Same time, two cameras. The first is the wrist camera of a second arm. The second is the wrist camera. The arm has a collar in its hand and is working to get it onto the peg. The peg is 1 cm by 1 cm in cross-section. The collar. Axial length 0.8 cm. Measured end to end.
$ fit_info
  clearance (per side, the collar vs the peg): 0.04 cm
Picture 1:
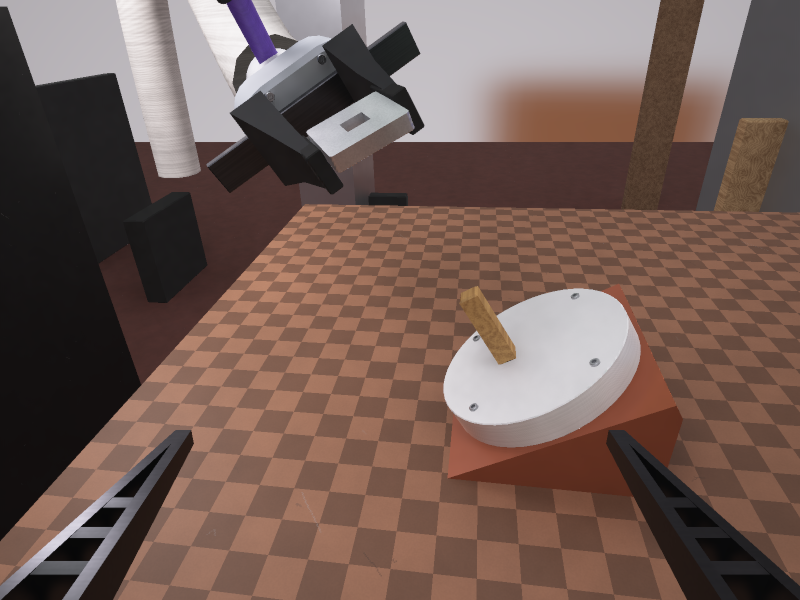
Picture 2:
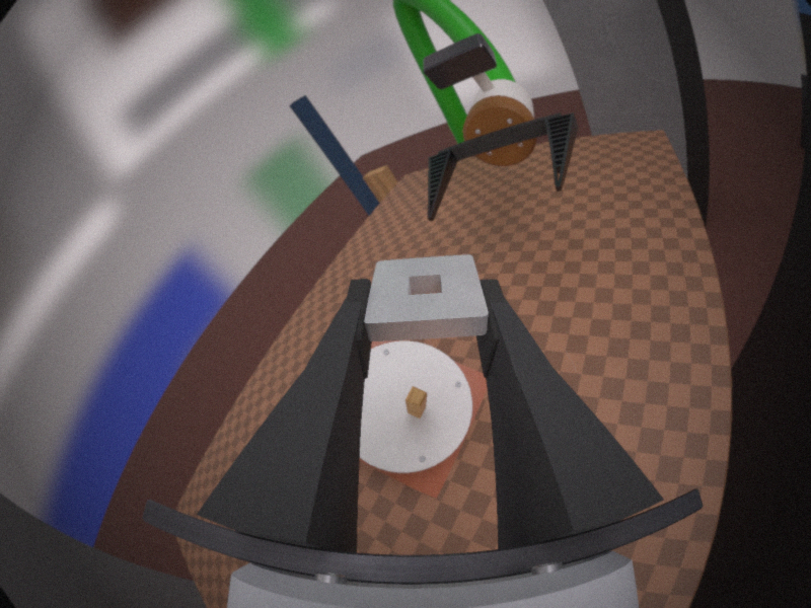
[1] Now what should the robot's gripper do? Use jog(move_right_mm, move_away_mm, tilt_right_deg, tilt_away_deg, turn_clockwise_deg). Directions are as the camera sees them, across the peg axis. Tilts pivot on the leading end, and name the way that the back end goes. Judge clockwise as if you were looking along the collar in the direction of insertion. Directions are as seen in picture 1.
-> jog(2.8, 9.8, -8, 20, 27)
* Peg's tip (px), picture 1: x=467, y=293
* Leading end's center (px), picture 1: x=362, y=138
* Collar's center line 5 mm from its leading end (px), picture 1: x=357, y=127
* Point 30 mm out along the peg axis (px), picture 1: x=437, y=244
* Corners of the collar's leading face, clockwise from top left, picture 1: x=313, y=146, x=382, y=106, x=416, y=128, x=338, y=174
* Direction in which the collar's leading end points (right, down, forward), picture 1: [0.35, 0.67, 0.66]
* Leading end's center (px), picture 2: x=426, y=302
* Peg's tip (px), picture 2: x=416, y=395
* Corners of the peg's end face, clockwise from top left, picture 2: x=413, y=387, x=425, y=392, x=419, y=404, x=407, y=398
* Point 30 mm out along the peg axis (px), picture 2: x=415, y=381
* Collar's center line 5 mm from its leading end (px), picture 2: x=425, y=290
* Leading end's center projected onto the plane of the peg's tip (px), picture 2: x=423, y=381
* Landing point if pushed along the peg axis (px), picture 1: x=467, y=303
